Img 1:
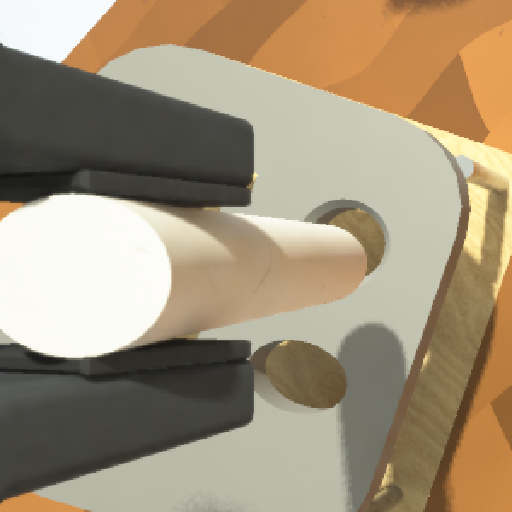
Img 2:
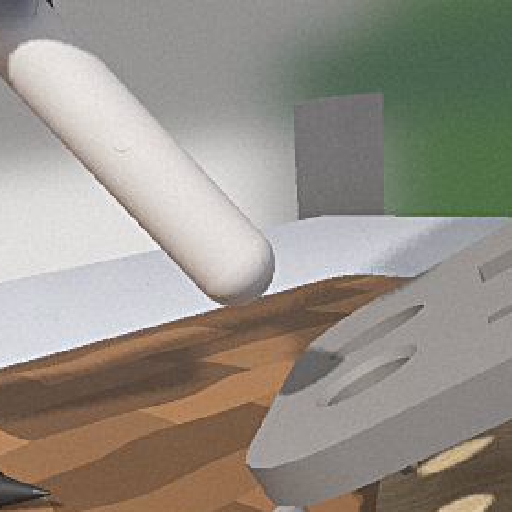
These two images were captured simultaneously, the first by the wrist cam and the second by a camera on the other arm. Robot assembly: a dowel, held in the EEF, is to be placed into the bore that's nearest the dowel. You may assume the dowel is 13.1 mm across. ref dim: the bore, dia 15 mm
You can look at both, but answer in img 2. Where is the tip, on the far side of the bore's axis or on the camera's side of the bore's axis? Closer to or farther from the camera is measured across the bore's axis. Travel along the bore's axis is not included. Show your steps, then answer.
Img 2: tip at (261, 294), bore at (364, 375)
Img 1: tip at (333, 263), bore at (343, 244)
Let g be the gap along the axis, d the offset away from img 2's camera, and s the offset to the right in img 2
s ≈ -6.9 mm
In img 2 it looks 19.7 mm out along the axis: 0.98 g + 0.22 d + 0.01 s = 19.7
In img 1 it looks 3.5 mm across the axis (down is positive): 1.0 d + 0.01 s = 3.5
Solving: g = 19.4 mm, d = 3.6 mm
So: Far side
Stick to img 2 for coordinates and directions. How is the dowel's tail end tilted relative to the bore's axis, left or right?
Left
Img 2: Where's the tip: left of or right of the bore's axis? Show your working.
Tip at (261, 294), bore at (364, 375)
Gap along the axis ≈ 19.4 mm
Pushed straight in, it lands at (324, 394)
Its miss has a component of 43.8 px left
Scale that way ≈ 6.38 px/mm
Offset = 43.8 / 6.38 = 6.9 mm
So: Left
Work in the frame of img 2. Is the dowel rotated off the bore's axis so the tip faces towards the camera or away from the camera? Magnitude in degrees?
Towards, 1°
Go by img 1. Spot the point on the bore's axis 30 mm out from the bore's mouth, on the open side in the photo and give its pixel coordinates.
(262, 236)
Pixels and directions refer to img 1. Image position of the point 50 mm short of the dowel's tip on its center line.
(224, 268)
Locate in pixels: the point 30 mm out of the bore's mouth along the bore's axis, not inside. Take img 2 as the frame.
(264, 214)
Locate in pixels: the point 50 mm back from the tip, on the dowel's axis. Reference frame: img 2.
(46, 64)
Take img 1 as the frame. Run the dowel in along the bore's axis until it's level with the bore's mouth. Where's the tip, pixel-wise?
(377, 264)
